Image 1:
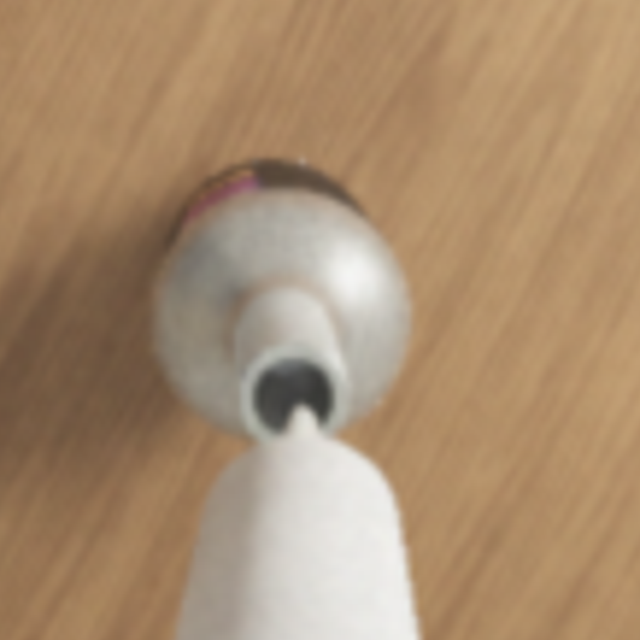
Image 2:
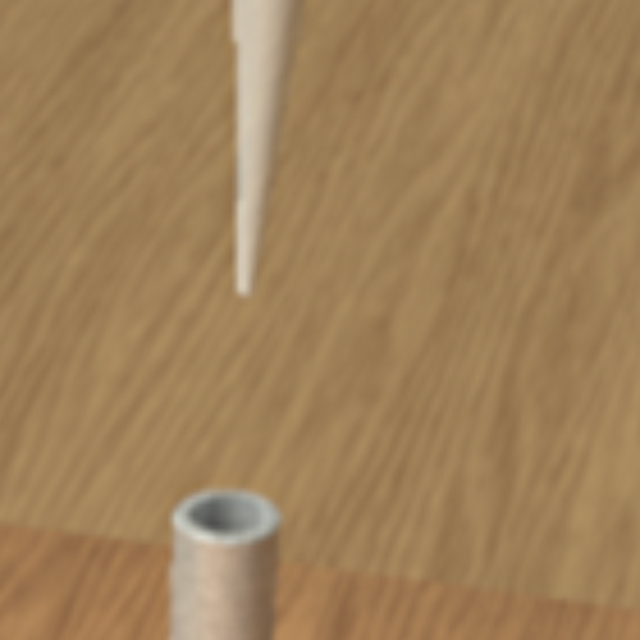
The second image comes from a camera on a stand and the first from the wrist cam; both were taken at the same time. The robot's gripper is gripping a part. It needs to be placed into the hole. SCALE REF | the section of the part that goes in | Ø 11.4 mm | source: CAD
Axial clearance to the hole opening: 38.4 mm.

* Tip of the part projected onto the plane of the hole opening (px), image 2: (236, 529)
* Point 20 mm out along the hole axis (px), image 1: (298, 426)
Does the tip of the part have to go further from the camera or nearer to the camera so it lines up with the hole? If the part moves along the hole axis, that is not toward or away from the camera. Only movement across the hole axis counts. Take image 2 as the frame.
Further
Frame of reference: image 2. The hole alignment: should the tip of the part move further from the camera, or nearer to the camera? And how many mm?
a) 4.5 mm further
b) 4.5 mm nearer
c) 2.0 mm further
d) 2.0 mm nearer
a
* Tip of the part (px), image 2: (246, 292)
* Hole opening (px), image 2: (227, 514)
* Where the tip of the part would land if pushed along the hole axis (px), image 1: (292, 364)
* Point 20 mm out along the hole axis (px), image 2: (232, 393)
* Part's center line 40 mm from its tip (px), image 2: (269, 22)
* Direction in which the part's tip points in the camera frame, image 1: [0.02, 0.01, 1.00]
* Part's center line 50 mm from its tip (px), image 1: (299, 517)
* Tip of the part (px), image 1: (302, 417)
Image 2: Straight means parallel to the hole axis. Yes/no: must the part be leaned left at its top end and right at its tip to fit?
yes
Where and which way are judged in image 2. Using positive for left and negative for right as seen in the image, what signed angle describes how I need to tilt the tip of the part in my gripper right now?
-2.2°
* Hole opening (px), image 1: (293, 397)
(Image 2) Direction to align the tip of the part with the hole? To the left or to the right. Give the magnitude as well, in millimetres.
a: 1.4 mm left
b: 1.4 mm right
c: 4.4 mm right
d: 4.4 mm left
a
